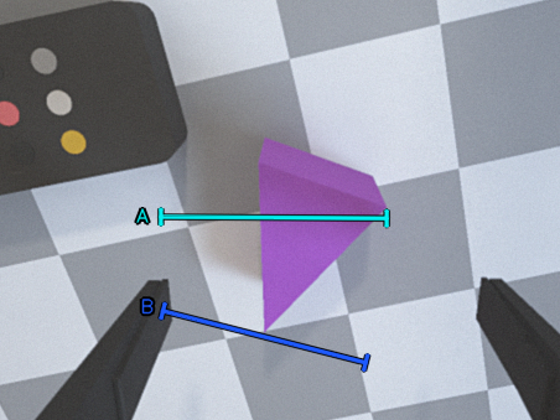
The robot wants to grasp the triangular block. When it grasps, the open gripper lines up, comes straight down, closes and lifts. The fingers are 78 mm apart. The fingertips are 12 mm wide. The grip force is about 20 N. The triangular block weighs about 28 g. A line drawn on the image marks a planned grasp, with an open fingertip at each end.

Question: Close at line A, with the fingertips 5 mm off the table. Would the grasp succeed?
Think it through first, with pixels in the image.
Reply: Open fingertips: [160, 216] and [386, 218]
Way in: clear.
The fingers overlap it by 25 mm from their tips.
Width at the pads: 25 mm
Once gripped, the pads press on it about 20° from head-on.
Weight: about 28 g
Center of mass: [302, 218], 4 mm horizontally from the middle of where it's gripped
The pads can hold that.
Answer: Yes.
